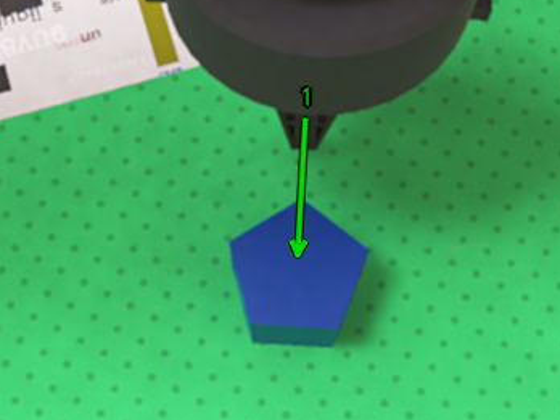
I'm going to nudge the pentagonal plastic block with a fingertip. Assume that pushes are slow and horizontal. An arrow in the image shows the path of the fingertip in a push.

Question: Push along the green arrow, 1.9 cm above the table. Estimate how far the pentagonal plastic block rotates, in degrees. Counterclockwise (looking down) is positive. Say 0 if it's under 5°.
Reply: 0

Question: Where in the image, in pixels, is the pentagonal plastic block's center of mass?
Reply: [296, 280]

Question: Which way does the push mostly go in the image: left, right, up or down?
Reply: down

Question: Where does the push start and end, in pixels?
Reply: From [305, 119] to [297, 254]
